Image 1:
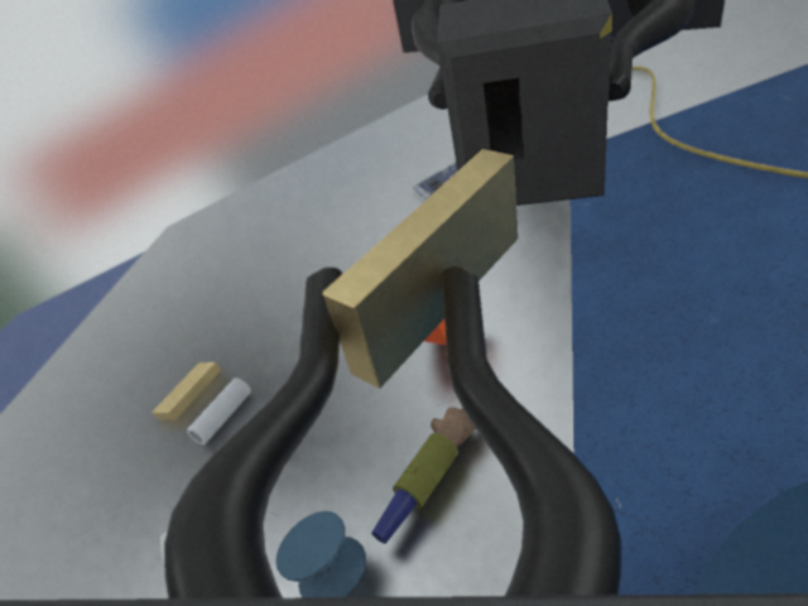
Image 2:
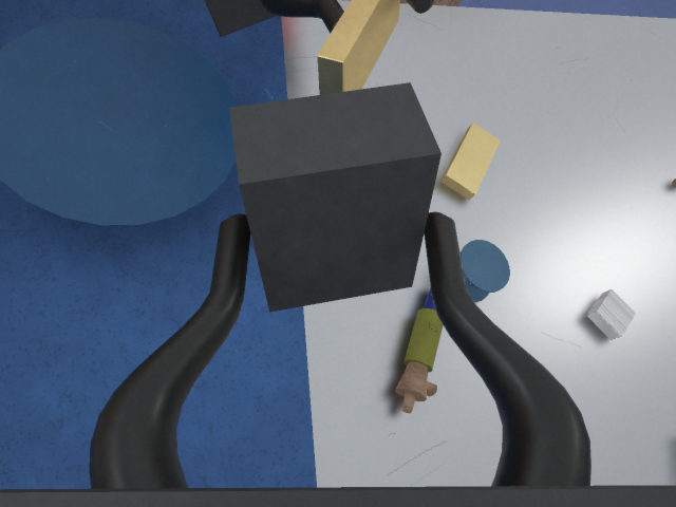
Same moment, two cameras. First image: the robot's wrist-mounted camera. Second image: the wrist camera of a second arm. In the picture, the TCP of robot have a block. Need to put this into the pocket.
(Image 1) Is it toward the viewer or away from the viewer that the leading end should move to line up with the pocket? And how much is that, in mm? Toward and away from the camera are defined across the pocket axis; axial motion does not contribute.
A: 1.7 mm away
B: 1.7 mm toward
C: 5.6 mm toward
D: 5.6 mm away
B
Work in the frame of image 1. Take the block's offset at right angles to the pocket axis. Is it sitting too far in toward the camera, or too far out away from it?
Too far out away from it
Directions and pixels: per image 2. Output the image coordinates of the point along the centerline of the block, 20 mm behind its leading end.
(359, 42)
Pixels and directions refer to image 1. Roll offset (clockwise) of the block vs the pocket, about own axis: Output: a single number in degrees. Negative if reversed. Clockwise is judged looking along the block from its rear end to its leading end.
0
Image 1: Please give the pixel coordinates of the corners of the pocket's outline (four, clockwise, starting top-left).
(482, 82), (519, 77), (524, 159), (491, 163)
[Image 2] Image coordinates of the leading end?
(331, 91)
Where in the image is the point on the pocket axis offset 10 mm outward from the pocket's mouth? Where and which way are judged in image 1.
(506, 147)
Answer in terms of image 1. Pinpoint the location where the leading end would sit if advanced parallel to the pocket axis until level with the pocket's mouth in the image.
(497, 130)
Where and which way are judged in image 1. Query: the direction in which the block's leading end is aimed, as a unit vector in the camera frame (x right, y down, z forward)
[0.61, -0.62, 0.50]
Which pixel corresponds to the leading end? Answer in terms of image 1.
(501, 195)
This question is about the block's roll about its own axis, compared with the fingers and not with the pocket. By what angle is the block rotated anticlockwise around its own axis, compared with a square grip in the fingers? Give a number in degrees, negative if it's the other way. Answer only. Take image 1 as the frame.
+13
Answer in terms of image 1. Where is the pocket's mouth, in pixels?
(504, 122)
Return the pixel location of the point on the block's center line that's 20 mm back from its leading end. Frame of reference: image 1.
(443, 252)
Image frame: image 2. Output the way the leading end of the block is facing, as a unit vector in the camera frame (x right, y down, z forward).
[-0.37, 0.80, -0.46]
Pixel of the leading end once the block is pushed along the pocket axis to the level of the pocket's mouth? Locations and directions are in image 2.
(351, 159)
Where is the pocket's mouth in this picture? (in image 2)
(344, 154)
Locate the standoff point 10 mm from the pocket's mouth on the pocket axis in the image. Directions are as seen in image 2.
(335, 124)
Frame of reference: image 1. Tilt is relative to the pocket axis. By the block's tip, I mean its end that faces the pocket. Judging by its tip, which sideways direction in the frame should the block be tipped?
Left
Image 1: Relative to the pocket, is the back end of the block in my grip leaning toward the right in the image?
No
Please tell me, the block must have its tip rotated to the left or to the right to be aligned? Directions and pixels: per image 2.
To the right.
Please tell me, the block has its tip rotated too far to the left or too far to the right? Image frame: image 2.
Too far to the left.
